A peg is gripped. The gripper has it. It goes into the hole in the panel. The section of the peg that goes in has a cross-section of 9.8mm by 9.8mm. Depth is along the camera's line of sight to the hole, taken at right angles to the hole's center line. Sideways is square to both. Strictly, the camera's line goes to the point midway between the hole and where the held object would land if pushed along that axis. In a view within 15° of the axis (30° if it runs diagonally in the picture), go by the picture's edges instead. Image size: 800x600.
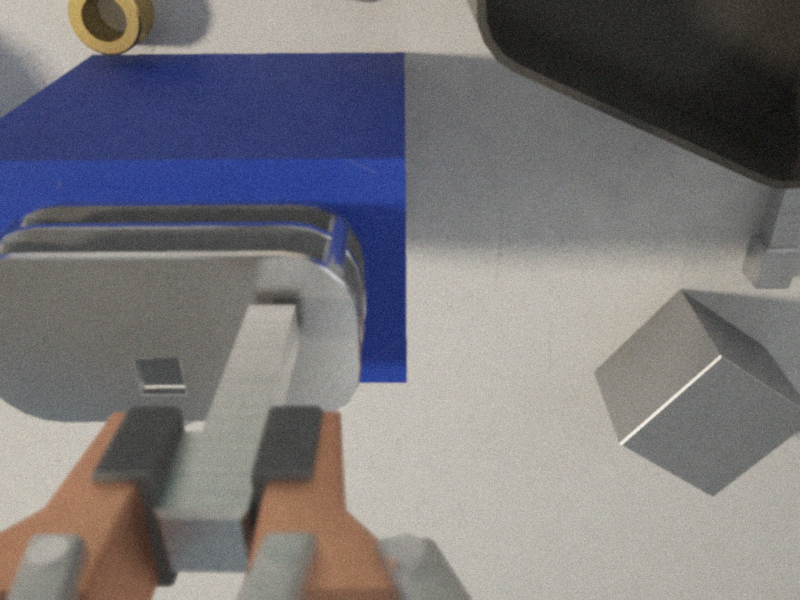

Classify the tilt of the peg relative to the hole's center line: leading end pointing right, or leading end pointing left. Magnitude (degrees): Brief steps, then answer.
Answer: Leading end at (274, 324)
50 mm back along its center line: (219, 503)
If it were straight, that would be at (227, 504)
The difference has a component of 8.1 px left
At about 6.44 px/mm, that's 8.1 / 6.44 = 1.3 mm
Its back end leans asin(1.3 / 50) = 1° that way, so its leading end points right
Final answer: right, 1°

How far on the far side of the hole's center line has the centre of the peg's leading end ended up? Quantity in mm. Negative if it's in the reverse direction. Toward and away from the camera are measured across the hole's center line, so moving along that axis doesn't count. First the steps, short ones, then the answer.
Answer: Leading end at (274, 324), hole at (160, 377)
Gap along the axis ≈ 3.0 mm
Pushed straight in, it lands at (276, 316)
Its miss has a component of 94.4 px to the near side
Scale that way ≈ 3.53 px/mm
Offset = 94.4 / 3.53 = 26.7 mm
Final answer: -26.7

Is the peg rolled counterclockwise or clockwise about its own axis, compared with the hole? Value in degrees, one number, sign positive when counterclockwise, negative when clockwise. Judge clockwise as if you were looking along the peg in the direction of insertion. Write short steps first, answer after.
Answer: Across its leading end, its midline runs from (252, 324) to (297, 324)
Matched to the hole, that would run from (252, 324) to (297, 324)
So it's rolled about 0°
Final answer: 0

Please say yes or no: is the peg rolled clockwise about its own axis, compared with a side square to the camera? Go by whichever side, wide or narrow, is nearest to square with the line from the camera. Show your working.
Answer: Across its leading end, its midline runs from (252, 324) to (297, 324)
Square to the camera, that would run from (252, 317) to (296, 330)
So it's rolled about 20° counterclockwise
Final answer: no

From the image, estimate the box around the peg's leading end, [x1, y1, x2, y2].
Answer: [249, 304, 299, 342]

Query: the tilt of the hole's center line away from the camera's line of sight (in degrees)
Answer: 42°

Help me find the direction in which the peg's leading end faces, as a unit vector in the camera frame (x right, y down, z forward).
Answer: [0.02, -0.53, 0.85]
